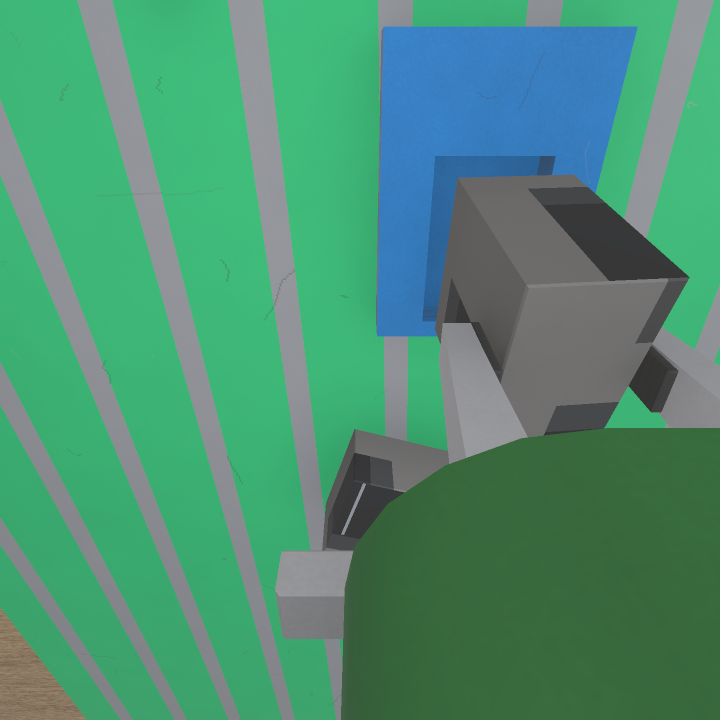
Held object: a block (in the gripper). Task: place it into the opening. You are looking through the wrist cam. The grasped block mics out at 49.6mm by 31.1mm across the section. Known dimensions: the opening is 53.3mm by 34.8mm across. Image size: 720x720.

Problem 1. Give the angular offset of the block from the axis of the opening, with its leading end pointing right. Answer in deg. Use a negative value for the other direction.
-5
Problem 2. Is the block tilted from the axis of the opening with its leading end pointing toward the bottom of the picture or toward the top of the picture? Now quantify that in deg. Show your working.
Leading end at [496, 259]
50 mm back along its center line: [566, 378]
If it were straight, that would be at [556, 342]
The difference has a component of 39.6 px toward the bottom of the picture
At about 4.17 px/mm, that's 39.6 / 4.17 = 9.5 mm
Its rear end leans asin(9.5 / 50) = 11° that way, so its leading end points toward the top of the picture
So: up, 11 degrees
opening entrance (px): [482, 246]
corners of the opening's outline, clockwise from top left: [435, 156], [555, 156], [522, 321], [422, 321]
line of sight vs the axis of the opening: 23 degrees
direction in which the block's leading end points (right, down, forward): [-0.09, -0.67, 0.73]
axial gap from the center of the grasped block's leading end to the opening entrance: 12.4 mm
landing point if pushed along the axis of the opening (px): [486, 246]
